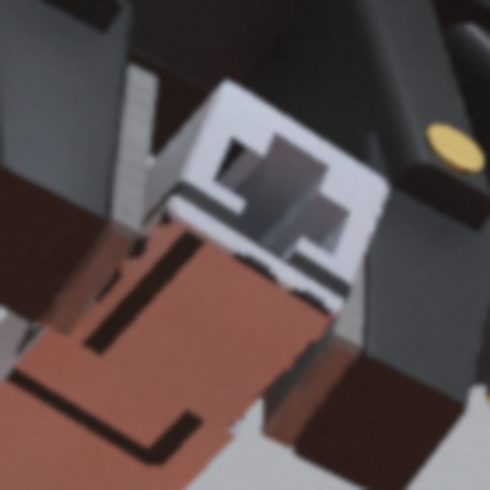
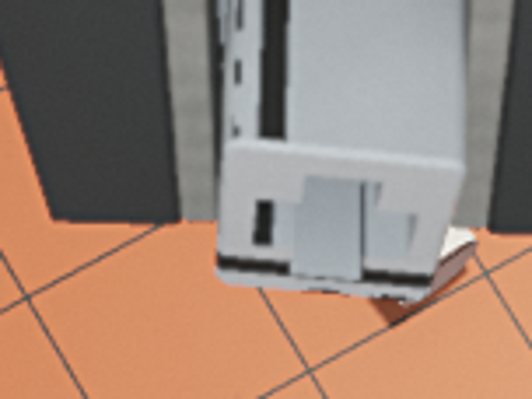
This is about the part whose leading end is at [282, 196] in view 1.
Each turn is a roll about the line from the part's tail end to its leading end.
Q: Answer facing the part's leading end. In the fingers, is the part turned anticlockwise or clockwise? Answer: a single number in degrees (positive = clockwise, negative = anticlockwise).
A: +6
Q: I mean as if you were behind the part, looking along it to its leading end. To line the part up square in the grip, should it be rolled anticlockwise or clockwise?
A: clockwise
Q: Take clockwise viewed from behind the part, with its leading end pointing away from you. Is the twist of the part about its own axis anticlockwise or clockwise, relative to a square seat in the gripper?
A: anticlockwise
